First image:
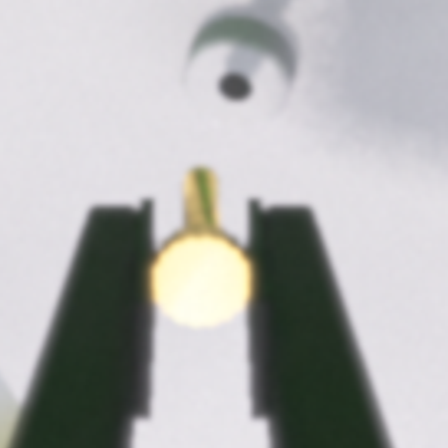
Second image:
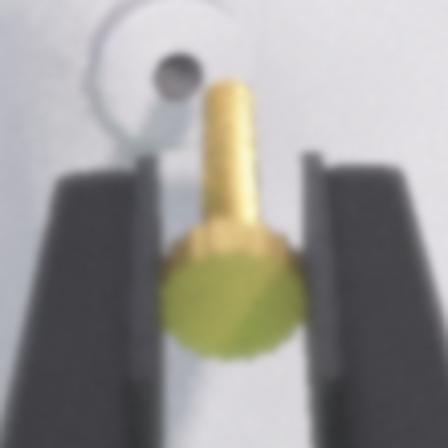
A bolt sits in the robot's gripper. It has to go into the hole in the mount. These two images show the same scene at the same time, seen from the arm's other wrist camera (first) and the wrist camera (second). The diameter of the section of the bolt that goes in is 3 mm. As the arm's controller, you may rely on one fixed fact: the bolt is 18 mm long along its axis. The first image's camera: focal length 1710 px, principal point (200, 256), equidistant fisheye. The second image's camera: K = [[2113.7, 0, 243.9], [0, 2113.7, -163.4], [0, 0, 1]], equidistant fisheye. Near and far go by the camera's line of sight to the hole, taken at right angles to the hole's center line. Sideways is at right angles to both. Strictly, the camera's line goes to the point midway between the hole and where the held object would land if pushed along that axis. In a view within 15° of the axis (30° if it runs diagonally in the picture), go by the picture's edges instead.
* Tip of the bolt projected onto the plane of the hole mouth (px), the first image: (224, 105)
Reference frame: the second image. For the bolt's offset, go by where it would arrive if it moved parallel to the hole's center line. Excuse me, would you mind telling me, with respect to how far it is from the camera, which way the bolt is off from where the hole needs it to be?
Too near the camera
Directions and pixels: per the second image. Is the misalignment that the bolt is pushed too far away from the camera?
No
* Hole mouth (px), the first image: (234, 87)
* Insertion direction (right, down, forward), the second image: [-0.20, -0.20, 0.96]
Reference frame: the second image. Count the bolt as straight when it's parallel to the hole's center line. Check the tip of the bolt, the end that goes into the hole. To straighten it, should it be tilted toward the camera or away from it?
Away from it
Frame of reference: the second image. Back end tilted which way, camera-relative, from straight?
Away from the camera.
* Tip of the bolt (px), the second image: (227, 98)
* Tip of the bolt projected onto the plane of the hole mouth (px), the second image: (192, 43)
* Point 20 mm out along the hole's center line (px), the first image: (190, 237)
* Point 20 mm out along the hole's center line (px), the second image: (246, 196)
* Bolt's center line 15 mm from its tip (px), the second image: (232, 269)
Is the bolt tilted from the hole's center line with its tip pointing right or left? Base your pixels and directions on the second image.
Right
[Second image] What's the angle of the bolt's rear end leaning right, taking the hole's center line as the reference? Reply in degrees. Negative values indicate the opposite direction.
-16
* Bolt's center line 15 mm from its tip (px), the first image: (201, 263)
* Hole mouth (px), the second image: (178, 77)
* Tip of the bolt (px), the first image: (201, 180)
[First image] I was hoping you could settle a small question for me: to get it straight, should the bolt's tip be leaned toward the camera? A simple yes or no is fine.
Yes
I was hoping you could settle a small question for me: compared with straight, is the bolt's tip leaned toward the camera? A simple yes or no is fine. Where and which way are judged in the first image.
No
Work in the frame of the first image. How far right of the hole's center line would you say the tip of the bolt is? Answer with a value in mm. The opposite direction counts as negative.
-0.5
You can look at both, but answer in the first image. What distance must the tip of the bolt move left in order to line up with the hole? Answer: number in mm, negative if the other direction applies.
-0.5
